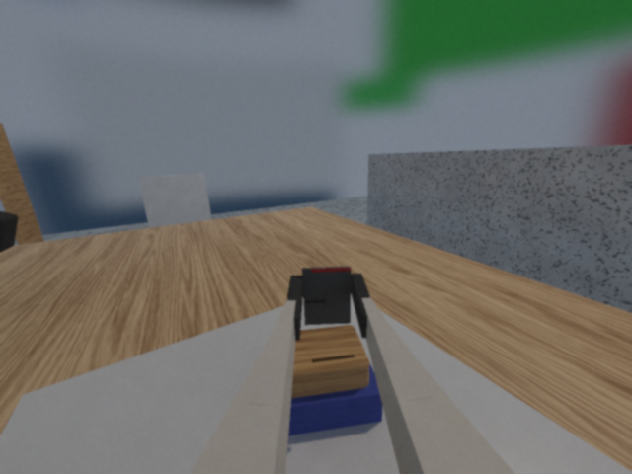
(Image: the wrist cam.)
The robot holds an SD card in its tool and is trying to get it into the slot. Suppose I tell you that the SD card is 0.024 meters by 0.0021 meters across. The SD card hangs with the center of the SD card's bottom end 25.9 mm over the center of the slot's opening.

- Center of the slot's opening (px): [333, 358]
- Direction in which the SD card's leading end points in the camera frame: [0.03, 0.95, 0.30]
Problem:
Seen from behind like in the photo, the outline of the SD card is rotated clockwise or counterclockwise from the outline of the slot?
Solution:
clockwise
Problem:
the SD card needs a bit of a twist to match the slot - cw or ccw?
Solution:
ccw
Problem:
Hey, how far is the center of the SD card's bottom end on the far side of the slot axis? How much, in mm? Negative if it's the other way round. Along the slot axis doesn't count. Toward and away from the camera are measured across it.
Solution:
-3.7
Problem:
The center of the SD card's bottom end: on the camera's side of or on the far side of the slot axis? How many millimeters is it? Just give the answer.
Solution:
Camera's side, 3.7 mm
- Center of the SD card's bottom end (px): [327, 323]
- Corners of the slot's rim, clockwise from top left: [311, 359], [353, 354], [355, 357], [312, 362]
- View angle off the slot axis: 48°
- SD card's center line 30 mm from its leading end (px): [326, 271]
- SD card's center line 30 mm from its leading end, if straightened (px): [326, 271]
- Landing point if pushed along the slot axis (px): [328, 363]
